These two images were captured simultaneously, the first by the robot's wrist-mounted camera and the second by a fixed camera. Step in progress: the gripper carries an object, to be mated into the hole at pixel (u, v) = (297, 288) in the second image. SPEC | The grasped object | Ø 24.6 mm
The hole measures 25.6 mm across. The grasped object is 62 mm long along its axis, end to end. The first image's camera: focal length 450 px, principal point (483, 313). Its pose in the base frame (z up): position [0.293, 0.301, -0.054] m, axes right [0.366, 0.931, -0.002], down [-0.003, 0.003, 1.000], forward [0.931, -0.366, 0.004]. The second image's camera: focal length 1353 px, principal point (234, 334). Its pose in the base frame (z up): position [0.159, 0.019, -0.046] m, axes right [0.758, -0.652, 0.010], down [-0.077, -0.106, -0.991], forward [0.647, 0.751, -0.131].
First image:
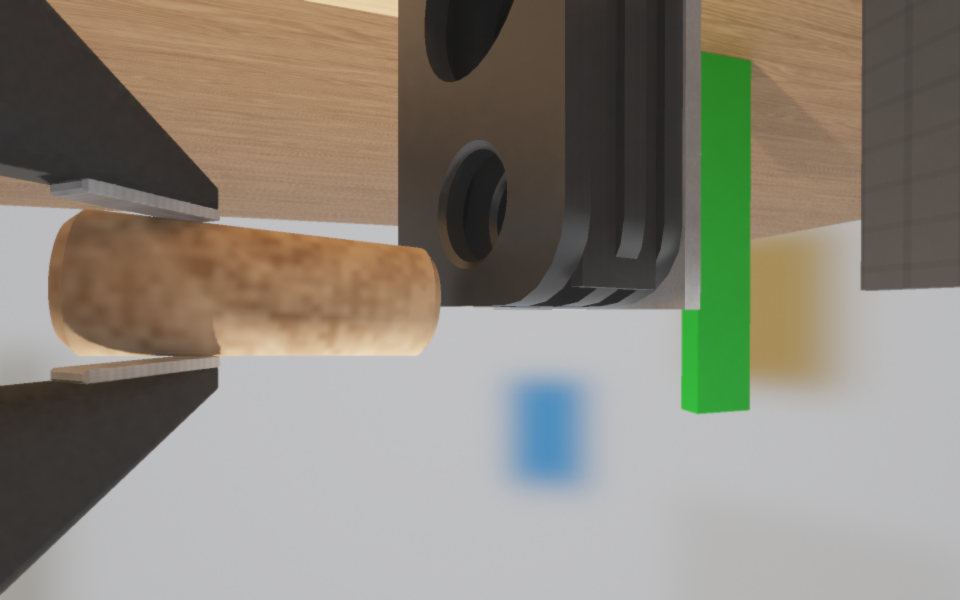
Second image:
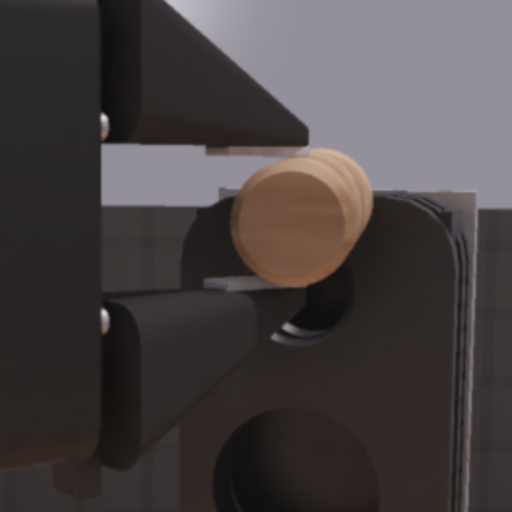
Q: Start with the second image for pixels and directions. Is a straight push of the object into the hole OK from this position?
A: Not yet. Tilt the object's rear end 7° to the left and 3° toward the top of the picture, pivoting on its leading end. Move the object 7.3 mm to the left and 21.9 mm toward the bottom of the picture. Then push it straight in.
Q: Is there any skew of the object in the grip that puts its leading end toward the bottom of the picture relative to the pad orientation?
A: no
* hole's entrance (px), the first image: (468, 205)
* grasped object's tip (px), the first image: (423, 302)
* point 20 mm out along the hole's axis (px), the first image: (385, 192)
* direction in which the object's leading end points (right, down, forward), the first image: [0.88, 0.04, 0.47]
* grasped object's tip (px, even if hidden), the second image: (321, 200)
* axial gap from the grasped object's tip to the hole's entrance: 7.7 mm
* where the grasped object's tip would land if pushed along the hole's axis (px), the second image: (327, 199)
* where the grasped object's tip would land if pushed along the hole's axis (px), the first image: (452, 302)
